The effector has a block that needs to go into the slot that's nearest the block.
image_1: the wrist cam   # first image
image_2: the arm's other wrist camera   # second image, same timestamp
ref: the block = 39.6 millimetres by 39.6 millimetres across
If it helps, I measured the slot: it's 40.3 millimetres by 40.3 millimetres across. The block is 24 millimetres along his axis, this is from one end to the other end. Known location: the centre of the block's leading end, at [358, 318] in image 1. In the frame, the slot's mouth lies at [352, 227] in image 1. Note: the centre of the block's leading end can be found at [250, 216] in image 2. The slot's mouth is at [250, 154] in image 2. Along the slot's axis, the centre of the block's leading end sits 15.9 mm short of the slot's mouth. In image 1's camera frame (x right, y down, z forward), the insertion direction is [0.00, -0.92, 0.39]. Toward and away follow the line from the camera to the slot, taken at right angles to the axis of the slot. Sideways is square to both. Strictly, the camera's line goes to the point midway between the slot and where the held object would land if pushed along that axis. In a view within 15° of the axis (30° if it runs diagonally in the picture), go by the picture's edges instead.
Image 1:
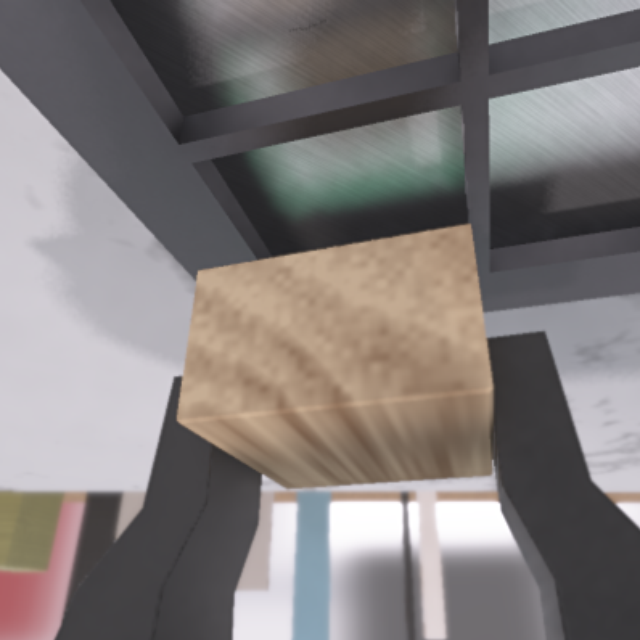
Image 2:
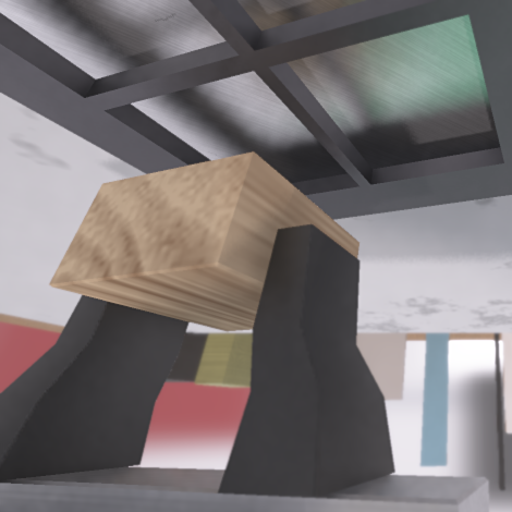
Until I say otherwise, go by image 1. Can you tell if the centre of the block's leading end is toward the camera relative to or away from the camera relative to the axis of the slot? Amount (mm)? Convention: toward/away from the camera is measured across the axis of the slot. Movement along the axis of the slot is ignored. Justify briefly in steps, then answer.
Image 1: leading end at [358, 318], slot at [352, 227]
Image 2: leading end at [250, 216], slot at [250, 154]
Let g be the gap along the axis, d the offset away from image 1's camera, and s the offset to the right in image 1
s ≈ 1.0 mm
In image 1 it looks 15.2 mm out along the axis: 0.77 g + 0.64 d = 15.2
In image 2 it looks 3.7 mm across the axis (right is positive): 0.63 d + 0.78 s = 3.7
Solving: g = 15.9 mm, d = 4.6 mm
=> Away, 4.6 mm
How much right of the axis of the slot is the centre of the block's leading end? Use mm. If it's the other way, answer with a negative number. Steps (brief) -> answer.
Leading end at [358, 318], slot at [352, 227]
Gap along the axis ≈ 15.9 mm
Pushed straight in, it lands at [357, 244]
Its miss has a component of 5.2 px right
Scale that way ≈ 5.49 px/mm
Offset = 5.2 / 5.49 = 0.9 mm
=> 0.9
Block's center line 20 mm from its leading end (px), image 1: [360, 427]
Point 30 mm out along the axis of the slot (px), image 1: [353, 382]
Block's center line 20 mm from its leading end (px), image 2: [228, 289]
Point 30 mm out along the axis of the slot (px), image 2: [218, 259]
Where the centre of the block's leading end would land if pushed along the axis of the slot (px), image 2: [264, 165]
